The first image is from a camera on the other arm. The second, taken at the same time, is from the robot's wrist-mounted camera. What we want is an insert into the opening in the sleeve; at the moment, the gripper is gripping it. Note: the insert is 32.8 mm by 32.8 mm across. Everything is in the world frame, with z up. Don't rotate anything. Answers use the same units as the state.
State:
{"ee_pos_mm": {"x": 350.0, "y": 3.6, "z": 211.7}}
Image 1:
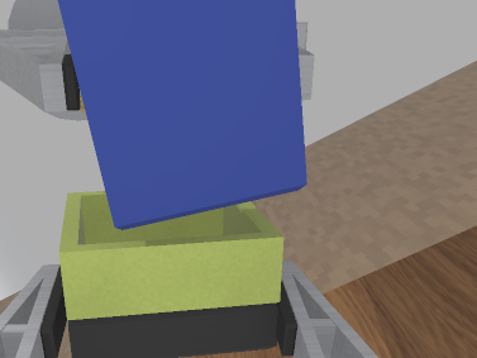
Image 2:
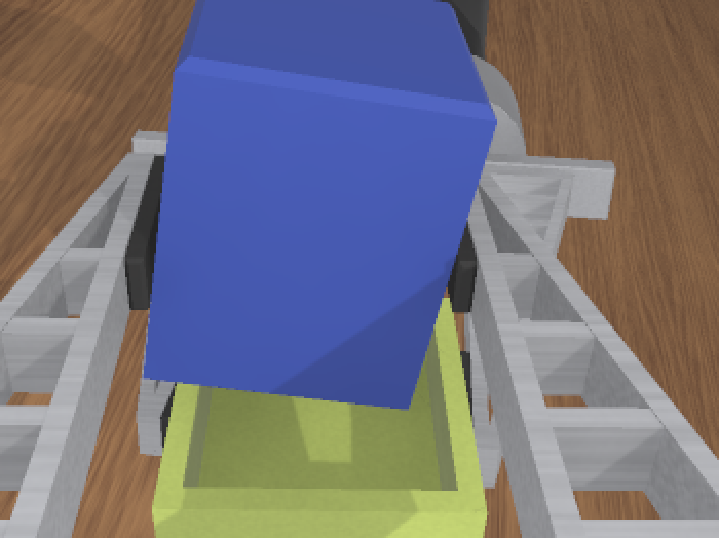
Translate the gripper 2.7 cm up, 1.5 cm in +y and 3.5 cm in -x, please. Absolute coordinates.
{"x": 315.0, "y": 18.6, "z": 238.7}
